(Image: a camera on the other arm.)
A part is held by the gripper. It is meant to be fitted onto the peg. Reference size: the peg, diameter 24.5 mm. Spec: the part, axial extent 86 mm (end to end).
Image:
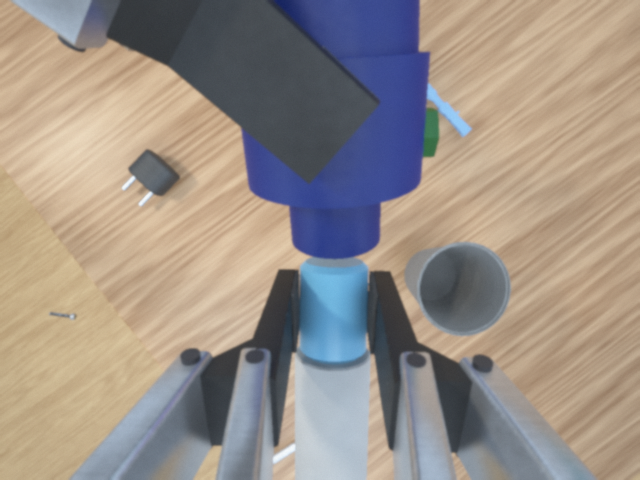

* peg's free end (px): [334, 261]
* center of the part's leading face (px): [335, 238]
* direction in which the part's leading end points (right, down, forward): [0.04, 0.90, 0.44]
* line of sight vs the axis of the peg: 78°
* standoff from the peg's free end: 9 mm
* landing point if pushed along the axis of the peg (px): [335, 265]
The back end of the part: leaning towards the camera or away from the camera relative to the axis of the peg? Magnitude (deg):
towards, 17°
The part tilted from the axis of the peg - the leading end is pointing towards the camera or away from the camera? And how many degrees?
away, 17°
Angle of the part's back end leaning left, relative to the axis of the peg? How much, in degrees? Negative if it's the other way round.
2
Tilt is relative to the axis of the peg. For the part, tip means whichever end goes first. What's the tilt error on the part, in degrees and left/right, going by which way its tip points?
2° right
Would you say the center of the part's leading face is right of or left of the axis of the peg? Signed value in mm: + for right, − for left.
0
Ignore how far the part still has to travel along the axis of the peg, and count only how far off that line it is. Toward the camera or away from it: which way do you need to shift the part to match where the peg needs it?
Away
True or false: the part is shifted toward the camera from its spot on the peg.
True
